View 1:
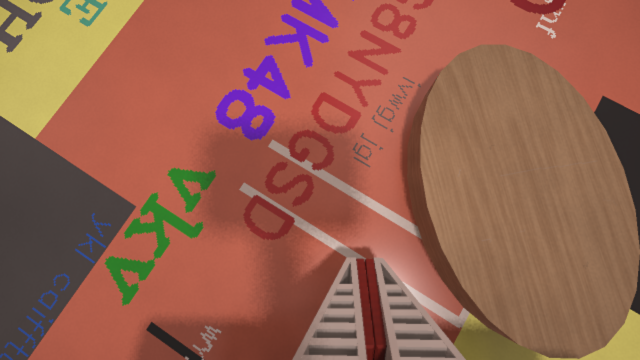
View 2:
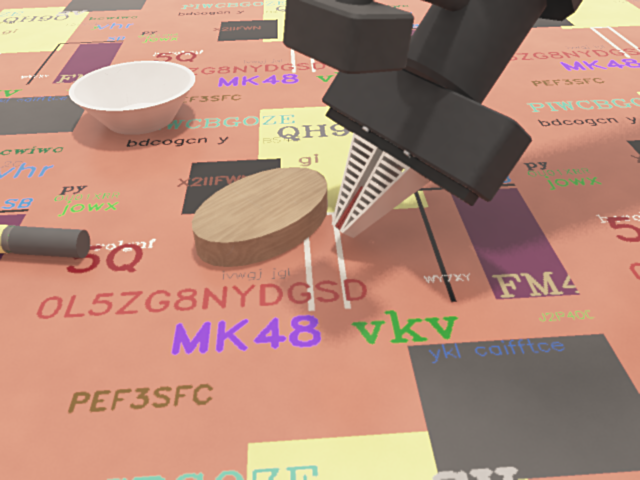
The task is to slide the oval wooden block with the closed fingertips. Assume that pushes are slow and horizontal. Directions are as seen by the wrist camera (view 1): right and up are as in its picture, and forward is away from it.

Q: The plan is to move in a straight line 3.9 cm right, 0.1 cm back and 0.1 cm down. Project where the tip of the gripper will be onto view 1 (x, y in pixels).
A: (499, 276)

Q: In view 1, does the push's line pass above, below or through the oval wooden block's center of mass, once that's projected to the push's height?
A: Below it

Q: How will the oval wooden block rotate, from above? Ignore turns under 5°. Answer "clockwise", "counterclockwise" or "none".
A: counterclockwise
